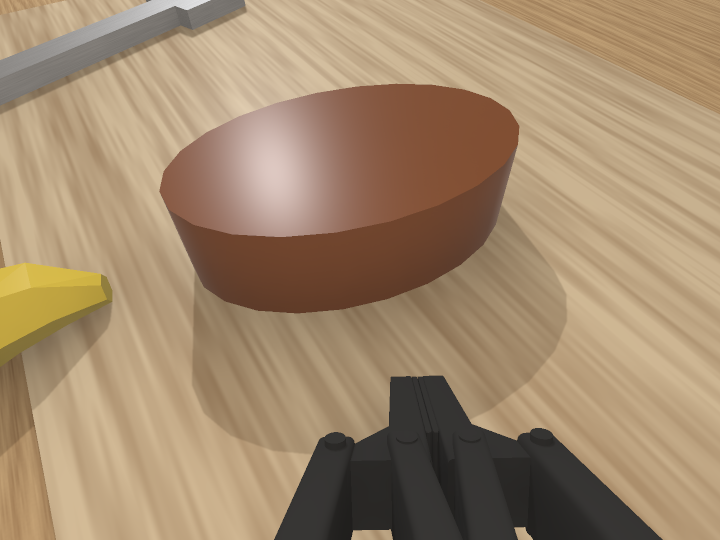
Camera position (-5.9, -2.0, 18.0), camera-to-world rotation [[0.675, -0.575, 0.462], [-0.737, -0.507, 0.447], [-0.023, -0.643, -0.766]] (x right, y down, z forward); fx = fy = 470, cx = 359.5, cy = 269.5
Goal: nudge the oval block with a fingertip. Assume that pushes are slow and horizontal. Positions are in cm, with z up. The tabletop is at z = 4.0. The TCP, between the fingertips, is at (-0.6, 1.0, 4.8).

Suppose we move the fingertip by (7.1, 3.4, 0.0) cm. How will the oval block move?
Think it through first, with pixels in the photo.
The push goes from (417, 401) to (459, 220).
In the photo, it goes mostly up.
The center of mass is at (350, 190). Projected to the push's height, it's at (351, 212).
The push's line passes right of the center of mass.
Pushing up, right of the center of mass, turns it counterclockwise.
Answer: It slides, and turns counterclockwise by about 20° (seen from above).

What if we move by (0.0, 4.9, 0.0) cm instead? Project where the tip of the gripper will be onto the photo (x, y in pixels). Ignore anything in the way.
(302, 310)
